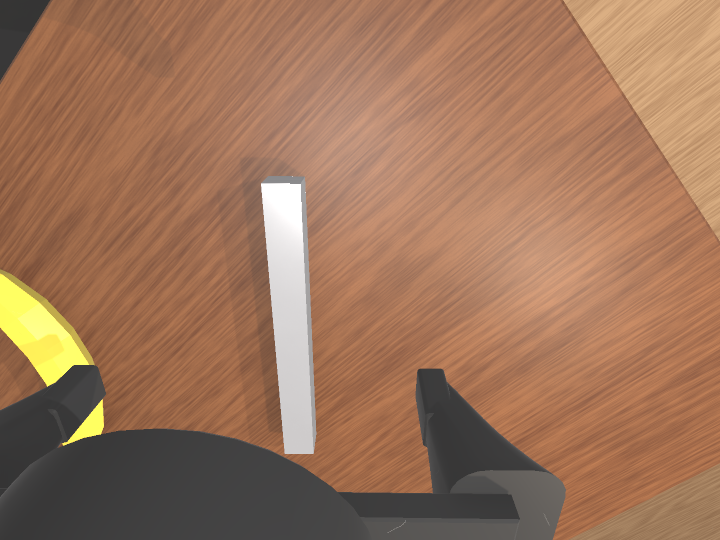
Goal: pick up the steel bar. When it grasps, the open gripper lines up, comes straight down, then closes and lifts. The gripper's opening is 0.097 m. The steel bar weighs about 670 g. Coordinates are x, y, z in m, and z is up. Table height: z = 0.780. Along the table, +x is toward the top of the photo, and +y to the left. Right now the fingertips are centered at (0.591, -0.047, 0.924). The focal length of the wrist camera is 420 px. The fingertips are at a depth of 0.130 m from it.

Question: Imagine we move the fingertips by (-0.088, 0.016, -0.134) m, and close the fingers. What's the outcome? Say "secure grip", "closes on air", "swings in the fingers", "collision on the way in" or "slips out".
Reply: secure grip

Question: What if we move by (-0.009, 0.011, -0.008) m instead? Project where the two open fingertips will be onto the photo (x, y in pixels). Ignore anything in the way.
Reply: (91, 385) and (380, 388)

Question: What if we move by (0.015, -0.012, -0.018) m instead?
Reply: (159, 309) and (449, 312)
